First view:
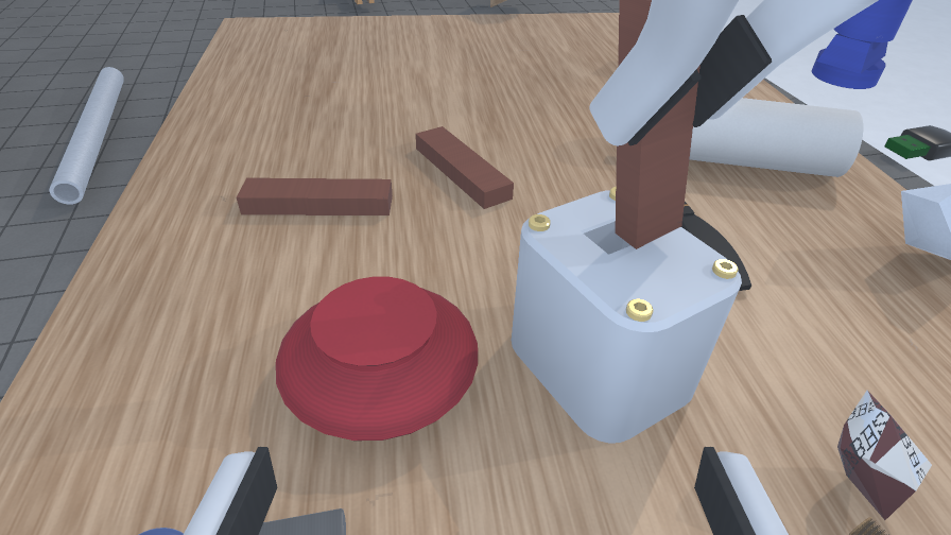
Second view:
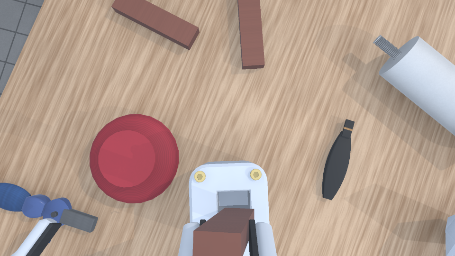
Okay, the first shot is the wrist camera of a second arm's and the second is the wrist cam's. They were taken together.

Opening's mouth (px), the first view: (619, 232)
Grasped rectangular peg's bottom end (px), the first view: (648, 229)
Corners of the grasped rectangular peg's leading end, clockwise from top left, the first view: (615, 233), (659, 211), (681, 226), (636, 249)
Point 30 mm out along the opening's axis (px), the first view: (646, 116)
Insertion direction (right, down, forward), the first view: [-0.03, 0.76, 0.65]
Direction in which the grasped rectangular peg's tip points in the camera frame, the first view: [0.13, 0.74, 0.66]
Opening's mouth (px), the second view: (233, 201)
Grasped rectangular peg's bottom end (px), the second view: (239, 216)
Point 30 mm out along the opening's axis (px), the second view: (235, 215)
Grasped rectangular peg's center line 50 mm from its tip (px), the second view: (218, 243)
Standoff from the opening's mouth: 3.9 mm
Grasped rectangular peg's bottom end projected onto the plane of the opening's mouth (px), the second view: (239, 214)
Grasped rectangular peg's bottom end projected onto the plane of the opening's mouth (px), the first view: (644, 243)
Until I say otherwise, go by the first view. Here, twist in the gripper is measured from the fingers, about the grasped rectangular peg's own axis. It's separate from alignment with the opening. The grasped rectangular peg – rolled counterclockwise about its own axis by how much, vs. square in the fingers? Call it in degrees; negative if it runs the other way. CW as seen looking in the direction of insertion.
-1
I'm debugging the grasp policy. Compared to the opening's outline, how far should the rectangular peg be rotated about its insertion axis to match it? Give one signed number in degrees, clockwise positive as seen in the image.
-3°
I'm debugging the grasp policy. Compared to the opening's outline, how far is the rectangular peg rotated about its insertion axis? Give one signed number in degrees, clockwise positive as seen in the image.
3°
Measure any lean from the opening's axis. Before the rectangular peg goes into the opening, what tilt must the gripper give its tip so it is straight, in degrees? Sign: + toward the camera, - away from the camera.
+4°
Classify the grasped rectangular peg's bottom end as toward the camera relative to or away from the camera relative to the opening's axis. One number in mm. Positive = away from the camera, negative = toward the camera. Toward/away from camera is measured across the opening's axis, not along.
-2.2
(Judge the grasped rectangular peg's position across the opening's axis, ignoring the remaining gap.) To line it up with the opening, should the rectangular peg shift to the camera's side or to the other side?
the other side
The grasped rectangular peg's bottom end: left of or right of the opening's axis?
Right
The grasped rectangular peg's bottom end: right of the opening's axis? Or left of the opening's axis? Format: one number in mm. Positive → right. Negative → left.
6.2
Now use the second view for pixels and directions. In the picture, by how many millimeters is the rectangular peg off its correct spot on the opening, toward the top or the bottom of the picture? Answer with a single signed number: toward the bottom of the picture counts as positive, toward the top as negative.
+6.1 mm
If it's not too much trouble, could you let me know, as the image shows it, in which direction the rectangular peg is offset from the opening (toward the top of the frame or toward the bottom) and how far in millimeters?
Toward the bottom of the frame, 6.1 mm
